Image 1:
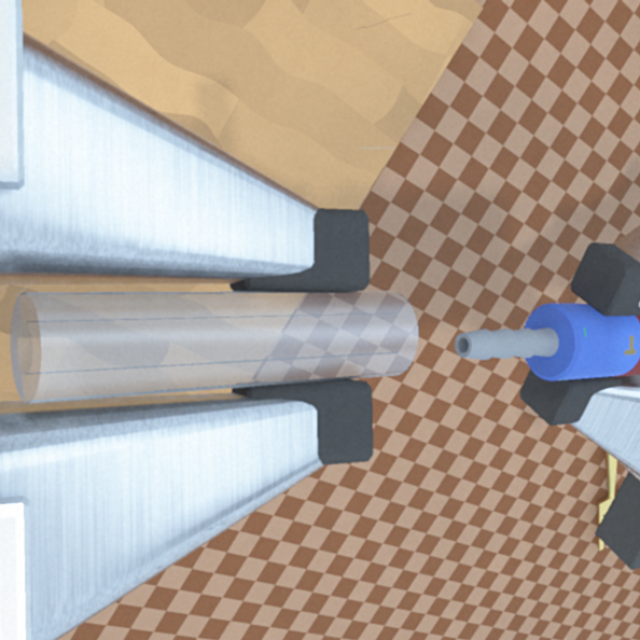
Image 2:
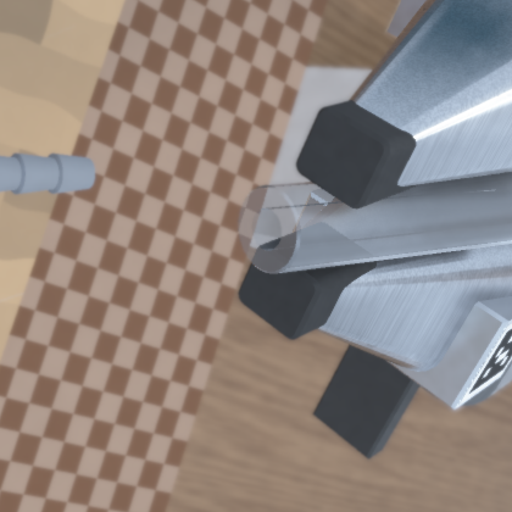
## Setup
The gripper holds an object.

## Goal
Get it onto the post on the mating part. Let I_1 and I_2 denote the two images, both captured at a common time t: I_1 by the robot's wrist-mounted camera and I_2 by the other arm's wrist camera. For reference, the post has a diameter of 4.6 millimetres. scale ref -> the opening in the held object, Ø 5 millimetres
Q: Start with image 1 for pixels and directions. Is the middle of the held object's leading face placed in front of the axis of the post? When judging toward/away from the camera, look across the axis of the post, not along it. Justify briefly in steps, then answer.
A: Image 1: leading end at (394, 333), post at (463, 345)
Image 2: leading end at (266, 229), post at (87, 173)
Let g be the gap along the axis, d the offset away from image 1's camera, and s the offset downward in image 1
s ≈ -1.9 mm
In image 1 it looks 8.4 mm out along the axis: 0.72 g + 0.69 d + 0.01 s = 8.4
In image 2 it looks 20.8 mm out along the axis: 0.86 g - 0.42 d + 0.28 s = 20.8
Solving: g = 20.4 mm, d = -9.1 mm
=> yes

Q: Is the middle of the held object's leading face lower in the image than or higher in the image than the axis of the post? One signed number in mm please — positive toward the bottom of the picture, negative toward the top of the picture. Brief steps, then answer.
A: Leading end at (394, 333), post at (463, 345)
Gap along the axis ≈ 20.4 mm
Pushed straight on, it lands at (508, 330)
Its miss has a component of 13.4 px toward the top of the picture
Scale that way ≈ 7.05 px/mm
Offset = 13.4 / 7.05 = 1.9 mm
=> -1.9

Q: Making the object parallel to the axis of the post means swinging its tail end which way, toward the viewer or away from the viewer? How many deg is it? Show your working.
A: If it were straight, the object would be seen about 51° from end-on
It's seen about 54° from end-on
Its tail end leans 54 - 51 = 3° away from the viewer, so its leading end points toward the viewer
=> toward, 3 degrees
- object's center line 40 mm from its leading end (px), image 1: (54, 346)
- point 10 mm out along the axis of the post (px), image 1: (410, 347)
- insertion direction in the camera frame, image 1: [0.73, -0.01, 0.69]
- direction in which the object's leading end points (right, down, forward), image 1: [0.77, -0.03, 0.64]
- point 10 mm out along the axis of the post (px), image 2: (160, 172)
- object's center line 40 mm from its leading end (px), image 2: (491, 207)
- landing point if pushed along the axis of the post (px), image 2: (118, 234)

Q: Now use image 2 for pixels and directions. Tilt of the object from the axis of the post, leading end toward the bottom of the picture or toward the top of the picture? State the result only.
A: down

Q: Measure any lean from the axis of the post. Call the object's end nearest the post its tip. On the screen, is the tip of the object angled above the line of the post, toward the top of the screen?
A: No
